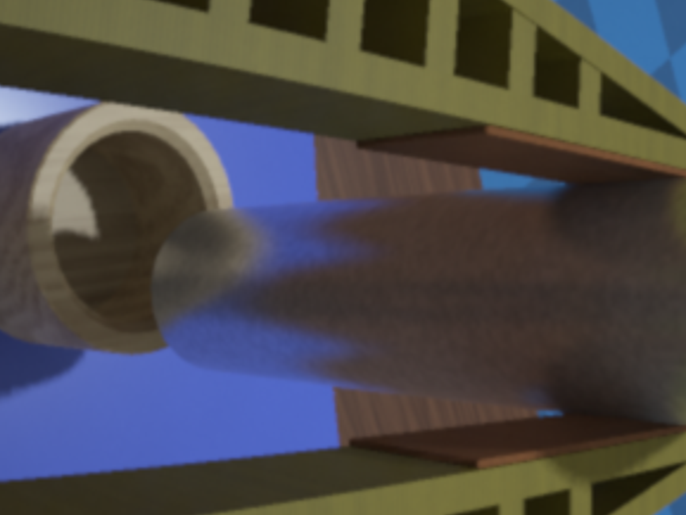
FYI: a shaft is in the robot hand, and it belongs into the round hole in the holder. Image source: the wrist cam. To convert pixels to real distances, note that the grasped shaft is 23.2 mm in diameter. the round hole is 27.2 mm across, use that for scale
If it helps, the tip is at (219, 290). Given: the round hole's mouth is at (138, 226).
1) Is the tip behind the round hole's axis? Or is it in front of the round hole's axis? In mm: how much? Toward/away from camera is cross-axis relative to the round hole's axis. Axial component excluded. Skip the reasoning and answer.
10.6 mm behind
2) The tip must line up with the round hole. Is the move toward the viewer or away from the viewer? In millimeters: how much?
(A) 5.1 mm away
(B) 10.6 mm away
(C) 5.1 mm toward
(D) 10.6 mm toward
D
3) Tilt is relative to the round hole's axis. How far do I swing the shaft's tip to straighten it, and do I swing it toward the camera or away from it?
4°, toward the camera
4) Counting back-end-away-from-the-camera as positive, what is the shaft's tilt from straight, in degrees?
-4 degrees
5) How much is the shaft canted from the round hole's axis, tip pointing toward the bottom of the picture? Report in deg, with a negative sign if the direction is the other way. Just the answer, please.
0
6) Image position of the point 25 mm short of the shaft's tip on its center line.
(324, 292)
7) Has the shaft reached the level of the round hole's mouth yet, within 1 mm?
no
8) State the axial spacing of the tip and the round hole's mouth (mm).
5.6
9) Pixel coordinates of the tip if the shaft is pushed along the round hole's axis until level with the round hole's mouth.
(197, 289)
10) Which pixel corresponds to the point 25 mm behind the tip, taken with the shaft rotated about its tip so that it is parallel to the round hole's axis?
(333, 293)
